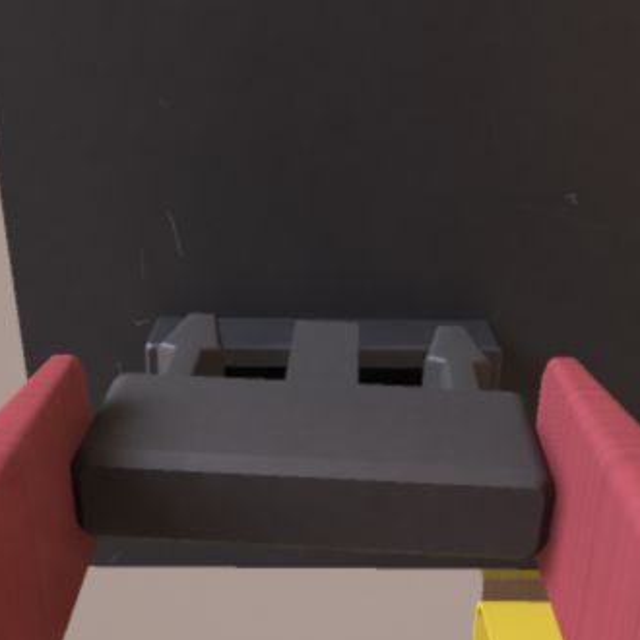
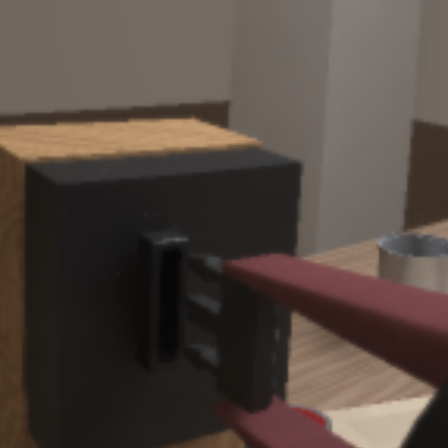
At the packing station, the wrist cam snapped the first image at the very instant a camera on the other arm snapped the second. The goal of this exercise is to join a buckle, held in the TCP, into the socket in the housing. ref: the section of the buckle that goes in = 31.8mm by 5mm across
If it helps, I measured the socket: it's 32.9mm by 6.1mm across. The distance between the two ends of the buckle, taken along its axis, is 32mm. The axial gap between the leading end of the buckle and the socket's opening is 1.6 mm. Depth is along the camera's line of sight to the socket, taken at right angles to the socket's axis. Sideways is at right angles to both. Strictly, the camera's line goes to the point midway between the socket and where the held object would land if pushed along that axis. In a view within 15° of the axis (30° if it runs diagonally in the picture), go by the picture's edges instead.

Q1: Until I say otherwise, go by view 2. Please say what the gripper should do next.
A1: Shift the buckle 3.7 mm toward the bottom of the picture and 5.3 mm to the near side. Then push it straight in.

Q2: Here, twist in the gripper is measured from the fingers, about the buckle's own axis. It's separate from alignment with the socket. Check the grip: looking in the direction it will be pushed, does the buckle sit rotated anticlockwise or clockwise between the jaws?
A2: It sits rotated clockwise between the jaws.

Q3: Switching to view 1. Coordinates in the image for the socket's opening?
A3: (323, 392)

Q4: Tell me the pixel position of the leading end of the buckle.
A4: (326, 342)

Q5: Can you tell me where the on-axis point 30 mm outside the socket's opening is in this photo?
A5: (322, 555)

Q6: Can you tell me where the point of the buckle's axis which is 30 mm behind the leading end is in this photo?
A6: (312, 495)

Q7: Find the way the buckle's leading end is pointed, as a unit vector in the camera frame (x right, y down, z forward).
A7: [0.03, -0.46, 0.89]

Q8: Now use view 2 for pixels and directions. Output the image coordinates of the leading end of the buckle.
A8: (193, 306)

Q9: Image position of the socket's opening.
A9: (169, 307)

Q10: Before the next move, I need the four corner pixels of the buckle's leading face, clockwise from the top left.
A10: (187, 256), (203, 254), (199, 354), (183, 357)

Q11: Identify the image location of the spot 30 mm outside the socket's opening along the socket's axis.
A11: (233, 349)

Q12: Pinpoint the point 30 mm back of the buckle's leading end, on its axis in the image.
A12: (259, 343)

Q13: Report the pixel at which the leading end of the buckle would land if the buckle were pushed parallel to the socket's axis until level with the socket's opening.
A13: (190, 304)

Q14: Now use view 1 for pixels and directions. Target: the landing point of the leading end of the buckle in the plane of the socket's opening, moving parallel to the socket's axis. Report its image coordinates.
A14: (326, 336)

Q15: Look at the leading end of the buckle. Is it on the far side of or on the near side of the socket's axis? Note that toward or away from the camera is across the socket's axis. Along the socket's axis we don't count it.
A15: near side
